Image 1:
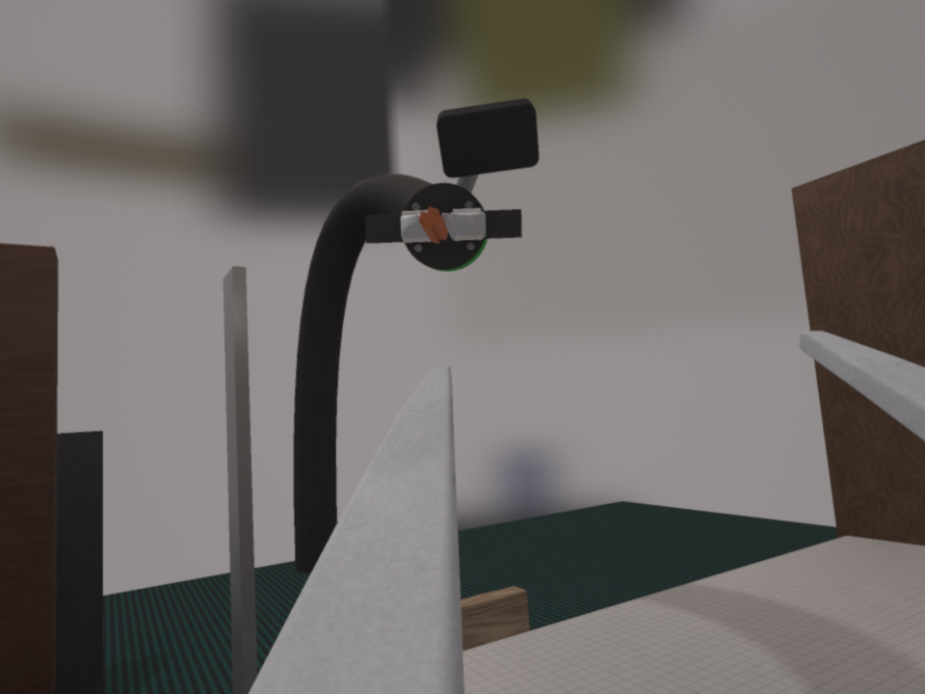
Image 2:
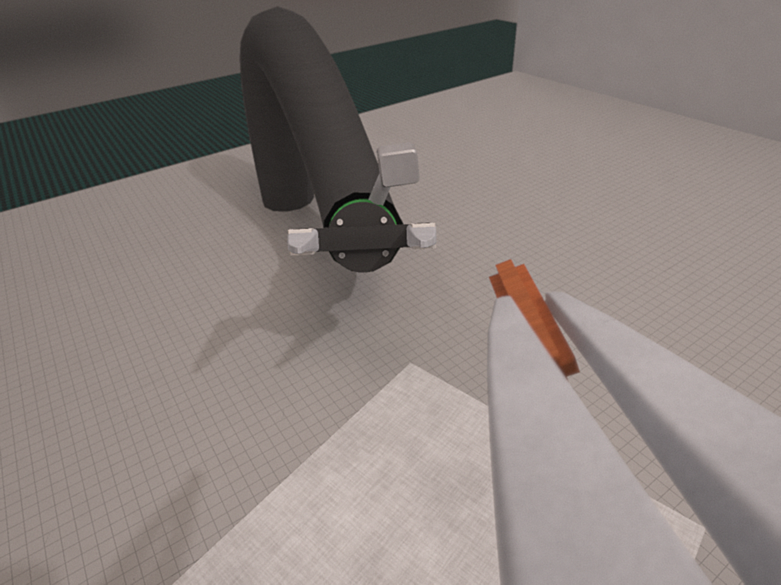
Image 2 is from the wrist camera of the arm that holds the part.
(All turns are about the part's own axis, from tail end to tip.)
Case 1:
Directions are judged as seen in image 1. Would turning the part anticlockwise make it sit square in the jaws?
Yes
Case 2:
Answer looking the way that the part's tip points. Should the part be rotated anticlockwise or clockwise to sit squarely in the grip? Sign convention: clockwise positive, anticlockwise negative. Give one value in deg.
18.8
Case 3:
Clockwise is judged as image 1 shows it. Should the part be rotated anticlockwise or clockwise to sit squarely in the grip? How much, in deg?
Anticlockwise, 18.8 deg
